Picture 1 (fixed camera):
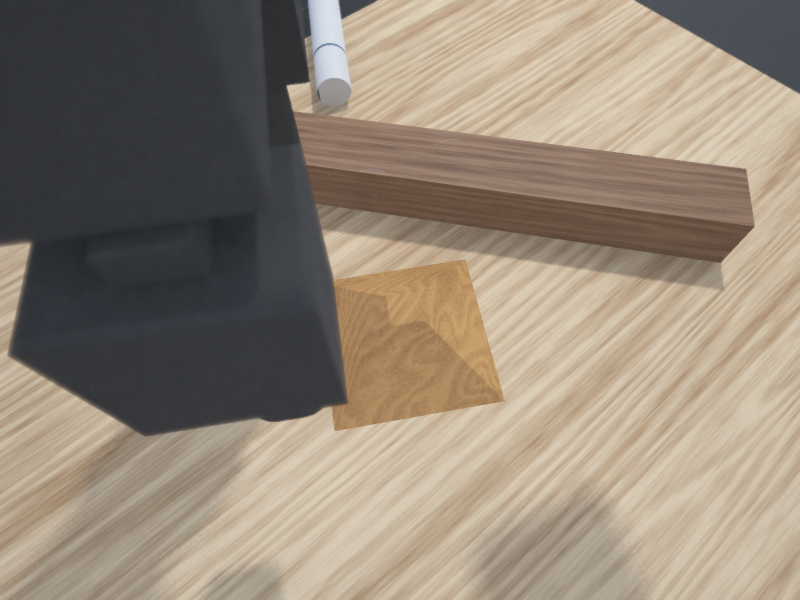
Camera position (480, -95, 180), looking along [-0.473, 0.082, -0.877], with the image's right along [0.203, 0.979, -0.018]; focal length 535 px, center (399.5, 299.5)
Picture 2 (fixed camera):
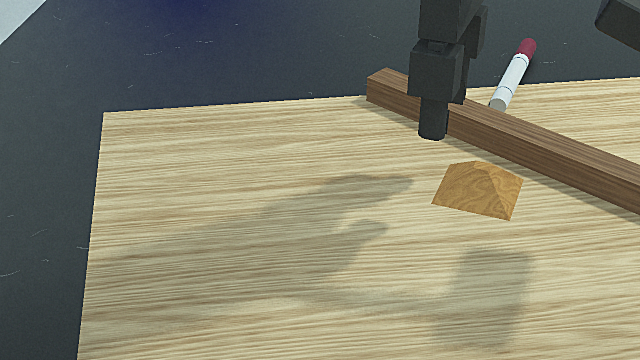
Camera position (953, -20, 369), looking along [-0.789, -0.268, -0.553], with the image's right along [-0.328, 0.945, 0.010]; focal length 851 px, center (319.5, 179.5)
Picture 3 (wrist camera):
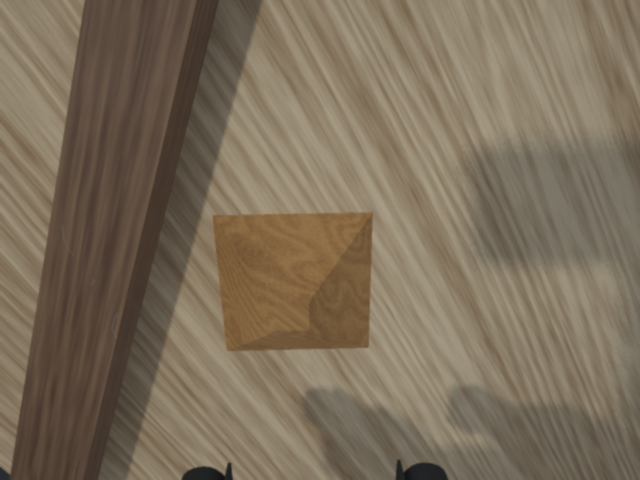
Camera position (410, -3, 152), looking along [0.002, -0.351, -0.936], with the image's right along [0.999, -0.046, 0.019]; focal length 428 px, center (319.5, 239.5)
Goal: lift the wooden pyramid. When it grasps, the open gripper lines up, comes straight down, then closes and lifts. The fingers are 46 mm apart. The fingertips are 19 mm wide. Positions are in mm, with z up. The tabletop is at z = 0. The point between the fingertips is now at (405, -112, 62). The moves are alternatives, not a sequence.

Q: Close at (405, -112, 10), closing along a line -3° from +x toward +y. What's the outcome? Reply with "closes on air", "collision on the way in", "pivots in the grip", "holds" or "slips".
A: closes on air

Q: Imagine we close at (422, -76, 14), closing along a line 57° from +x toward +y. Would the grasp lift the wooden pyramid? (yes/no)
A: no

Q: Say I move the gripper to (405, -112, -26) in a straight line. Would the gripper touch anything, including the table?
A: Yes

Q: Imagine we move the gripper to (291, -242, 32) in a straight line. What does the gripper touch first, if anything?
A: Nothing
